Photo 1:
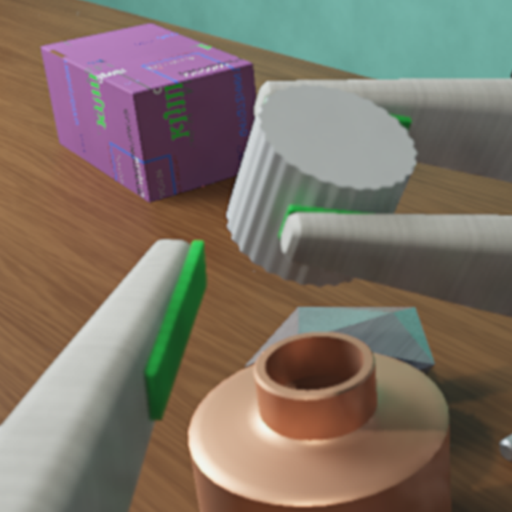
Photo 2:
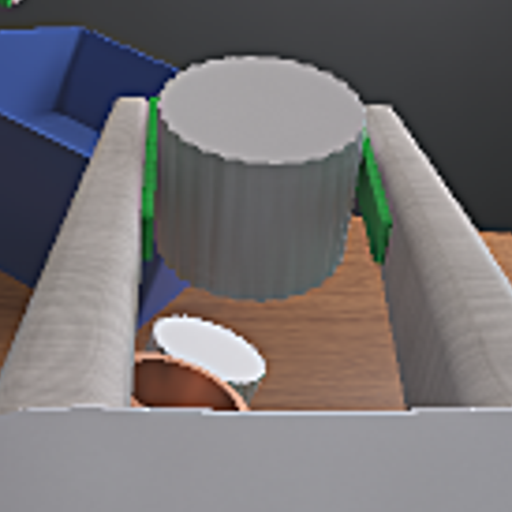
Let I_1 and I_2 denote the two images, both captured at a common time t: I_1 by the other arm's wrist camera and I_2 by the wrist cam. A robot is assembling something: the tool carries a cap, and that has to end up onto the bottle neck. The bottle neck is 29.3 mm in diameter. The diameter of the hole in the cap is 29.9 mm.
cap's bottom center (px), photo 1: (302, 231)
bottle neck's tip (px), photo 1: (314, 362)
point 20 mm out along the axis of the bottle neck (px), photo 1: (308, 289)
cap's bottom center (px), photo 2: (250, 238)
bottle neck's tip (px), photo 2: (182, 393)
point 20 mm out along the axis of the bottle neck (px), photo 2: (220, 307)
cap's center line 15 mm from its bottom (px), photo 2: (256, 170)
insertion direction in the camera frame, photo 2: [-0.35, 0.91, 0.21]
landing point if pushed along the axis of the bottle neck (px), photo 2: (181, 393)
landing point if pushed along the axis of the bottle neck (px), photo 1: (314, 362)
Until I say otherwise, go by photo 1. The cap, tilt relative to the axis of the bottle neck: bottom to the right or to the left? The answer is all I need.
left
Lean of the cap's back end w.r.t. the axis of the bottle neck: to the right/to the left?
right
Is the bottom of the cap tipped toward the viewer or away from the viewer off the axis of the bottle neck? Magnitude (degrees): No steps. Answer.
17 degrees away
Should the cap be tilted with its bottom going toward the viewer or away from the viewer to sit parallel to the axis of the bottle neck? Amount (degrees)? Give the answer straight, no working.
17 degrees toward
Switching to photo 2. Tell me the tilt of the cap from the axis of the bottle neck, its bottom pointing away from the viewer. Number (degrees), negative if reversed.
22
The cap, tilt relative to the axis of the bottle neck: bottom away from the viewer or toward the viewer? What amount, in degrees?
22 degrees away
